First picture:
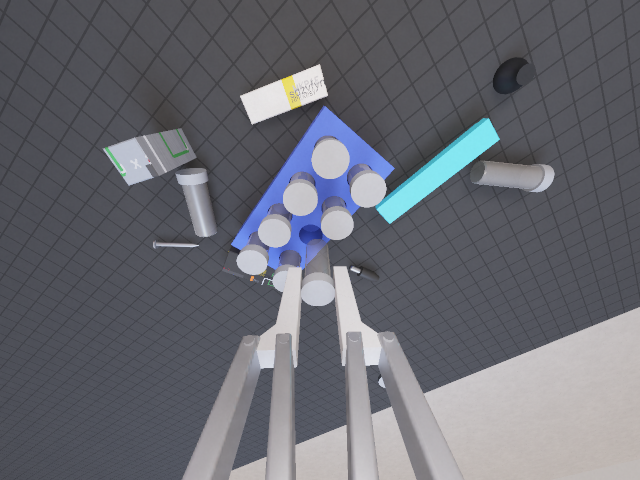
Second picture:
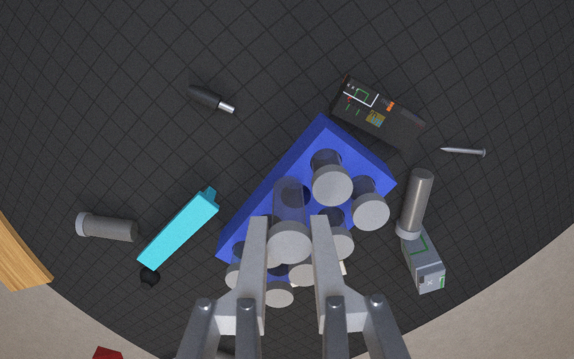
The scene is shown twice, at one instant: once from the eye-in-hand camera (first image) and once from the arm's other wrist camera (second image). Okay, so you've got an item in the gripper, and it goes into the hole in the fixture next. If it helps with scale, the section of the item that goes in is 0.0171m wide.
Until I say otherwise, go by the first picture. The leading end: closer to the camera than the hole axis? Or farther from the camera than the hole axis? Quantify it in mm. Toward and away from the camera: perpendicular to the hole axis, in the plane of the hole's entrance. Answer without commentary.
8.6 mm farther
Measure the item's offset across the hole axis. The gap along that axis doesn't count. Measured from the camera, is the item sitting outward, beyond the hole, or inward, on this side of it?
Outward
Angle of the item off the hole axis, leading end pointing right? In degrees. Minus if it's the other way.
0
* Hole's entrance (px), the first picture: (310, 235)
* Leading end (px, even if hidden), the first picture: (317, 247)
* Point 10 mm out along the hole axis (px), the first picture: (310, 241)
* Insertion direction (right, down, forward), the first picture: [-0.02, -0.50, 0.86]
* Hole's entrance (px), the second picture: (295, 196)
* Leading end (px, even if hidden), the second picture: (288, 187)
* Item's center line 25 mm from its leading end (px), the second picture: (288, 213)
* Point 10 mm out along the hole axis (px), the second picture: (296, 205)
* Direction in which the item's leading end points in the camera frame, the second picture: [-0.02, -0.50, 0.86]
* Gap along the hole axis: 4.6 mm
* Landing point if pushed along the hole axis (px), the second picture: (287, 183)
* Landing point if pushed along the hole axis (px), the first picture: (317, 244)
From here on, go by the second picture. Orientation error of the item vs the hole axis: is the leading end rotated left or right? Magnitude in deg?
0°
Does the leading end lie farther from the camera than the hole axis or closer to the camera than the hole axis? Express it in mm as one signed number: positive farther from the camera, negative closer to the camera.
-8.8
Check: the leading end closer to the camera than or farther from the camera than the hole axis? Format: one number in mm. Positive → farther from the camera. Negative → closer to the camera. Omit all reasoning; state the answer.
-8.8
